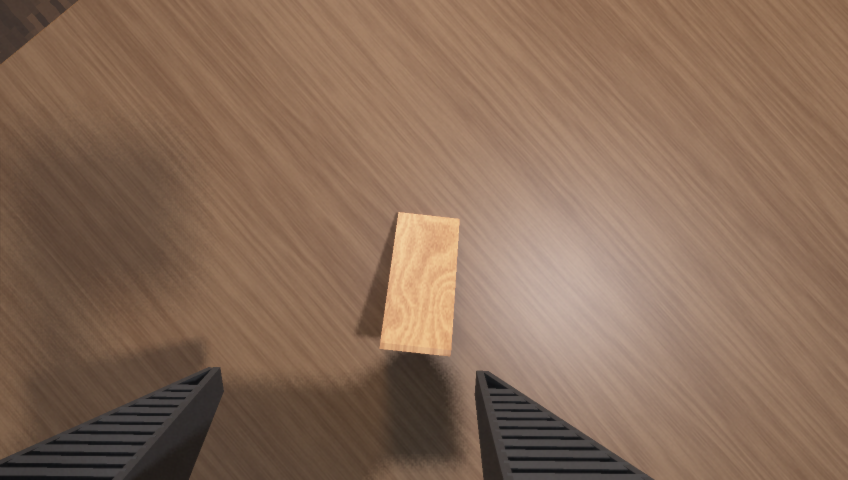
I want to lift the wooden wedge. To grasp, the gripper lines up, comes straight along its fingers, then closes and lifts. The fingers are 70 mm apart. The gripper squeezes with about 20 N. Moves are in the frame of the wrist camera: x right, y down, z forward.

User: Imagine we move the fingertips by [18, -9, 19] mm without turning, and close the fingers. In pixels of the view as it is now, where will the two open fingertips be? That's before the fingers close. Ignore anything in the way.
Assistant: [304, 334] and [528, 337]

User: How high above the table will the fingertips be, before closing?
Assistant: 31 mm

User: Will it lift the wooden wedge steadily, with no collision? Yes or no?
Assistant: No
